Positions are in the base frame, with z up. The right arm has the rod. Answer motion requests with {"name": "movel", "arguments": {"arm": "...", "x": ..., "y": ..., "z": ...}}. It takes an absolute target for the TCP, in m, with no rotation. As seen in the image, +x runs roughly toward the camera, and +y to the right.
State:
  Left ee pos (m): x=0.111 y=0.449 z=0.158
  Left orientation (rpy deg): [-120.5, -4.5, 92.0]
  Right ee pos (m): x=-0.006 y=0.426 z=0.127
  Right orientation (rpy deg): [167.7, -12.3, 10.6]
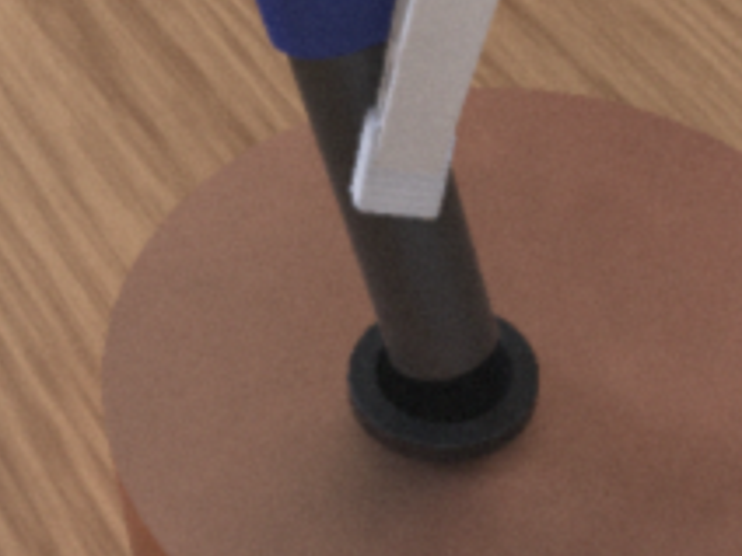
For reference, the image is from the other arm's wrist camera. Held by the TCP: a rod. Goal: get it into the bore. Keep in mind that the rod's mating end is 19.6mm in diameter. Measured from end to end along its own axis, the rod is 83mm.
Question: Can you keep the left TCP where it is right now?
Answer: {"name": "movel", "arguments": {"arm": "left", "x": 0.111, "y": 0.449, "z": 0.158}}
